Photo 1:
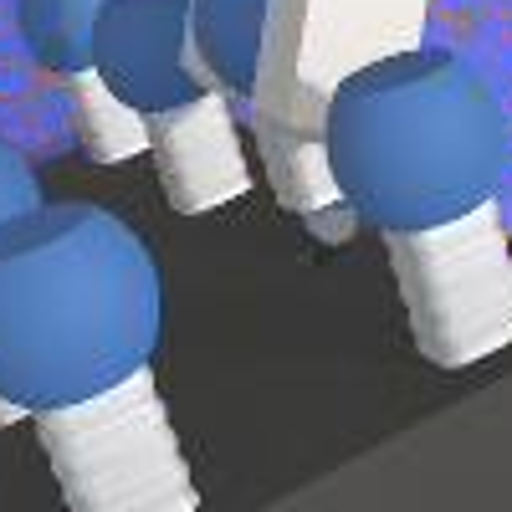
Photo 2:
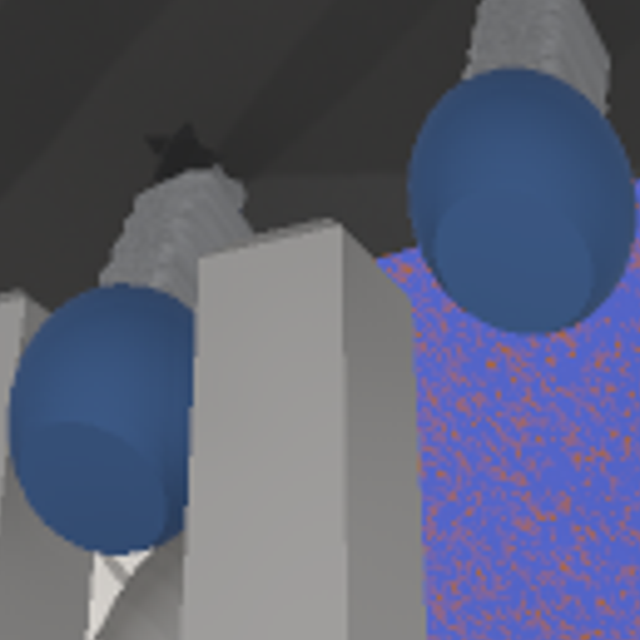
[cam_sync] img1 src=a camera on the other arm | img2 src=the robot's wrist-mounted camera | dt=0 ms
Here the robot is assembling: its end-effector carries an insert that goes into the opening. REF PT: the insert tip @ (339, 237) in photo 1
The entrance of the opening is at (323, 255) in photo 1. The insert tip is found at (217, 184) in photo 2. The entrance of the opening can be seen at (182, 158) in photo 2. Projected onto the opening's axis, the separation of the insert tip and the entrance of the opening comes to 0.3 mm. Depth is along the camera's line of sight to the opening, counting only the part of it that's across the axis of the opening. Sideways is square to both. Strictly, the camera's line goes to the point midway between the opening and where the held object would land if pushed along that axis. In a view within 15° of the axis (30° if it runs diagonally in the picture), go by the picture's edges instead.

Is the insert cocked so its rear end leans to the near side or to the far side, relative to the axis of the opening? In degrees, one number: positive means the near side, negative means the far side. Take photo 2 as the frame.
0
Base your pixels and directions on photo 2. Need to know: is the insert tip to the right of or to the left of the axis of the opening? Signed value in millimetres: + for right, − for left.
+3.2
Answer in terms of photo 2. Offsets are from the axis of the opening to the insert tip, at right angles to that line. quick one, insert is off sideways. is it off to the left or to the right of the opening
to the right
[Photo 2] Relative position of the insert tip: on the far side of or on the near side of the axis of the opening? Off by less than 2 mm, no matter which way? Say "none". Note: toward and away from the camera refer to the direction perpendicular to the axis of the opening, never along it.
none
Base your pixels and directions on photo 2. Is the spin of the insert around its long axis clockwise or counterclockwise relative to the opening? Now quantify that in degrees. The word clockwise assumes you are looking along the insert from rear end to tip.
counterclockwise, 5°
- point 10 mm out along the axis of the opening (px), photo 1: (295, 167)
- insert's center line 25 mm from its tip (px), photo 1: (267, 14)
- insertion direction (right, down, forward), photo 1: [0.25, 0.90, 0.35]
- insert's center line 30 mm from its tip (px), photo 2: (96, 478)
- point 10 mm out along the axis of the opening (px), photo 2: (146, 239)
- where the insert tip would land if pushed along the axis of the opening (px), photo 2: (218, 181)
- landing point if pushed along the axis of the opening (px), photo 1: (340, 240)
